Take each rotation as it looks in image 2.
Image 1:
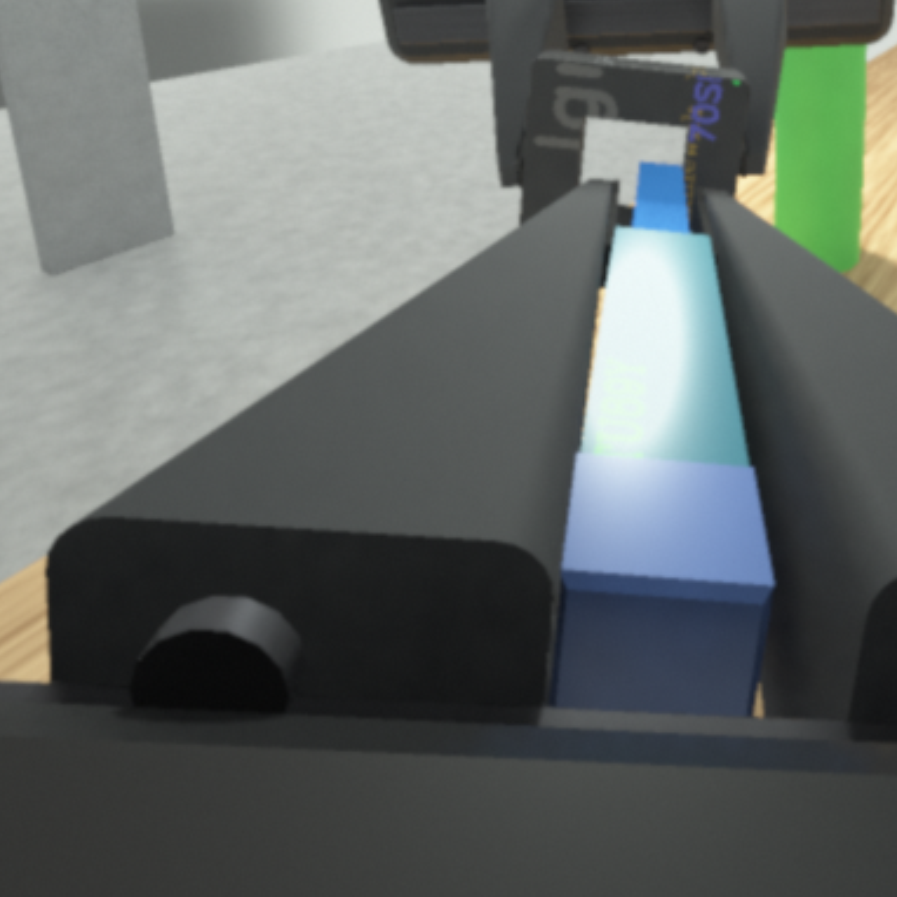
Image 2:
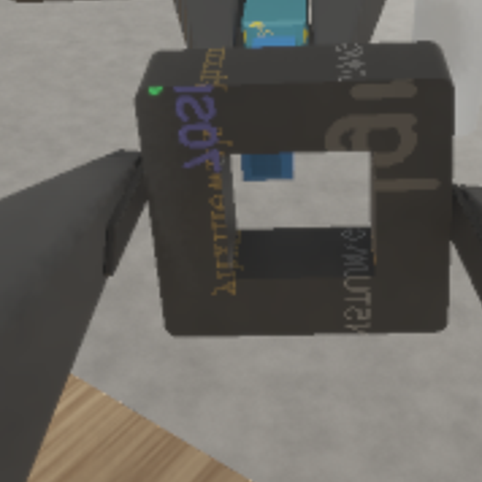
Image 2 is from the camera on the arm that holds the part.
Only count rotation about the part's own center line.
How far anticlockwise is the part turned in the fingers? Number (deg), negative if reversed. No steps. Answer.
+9
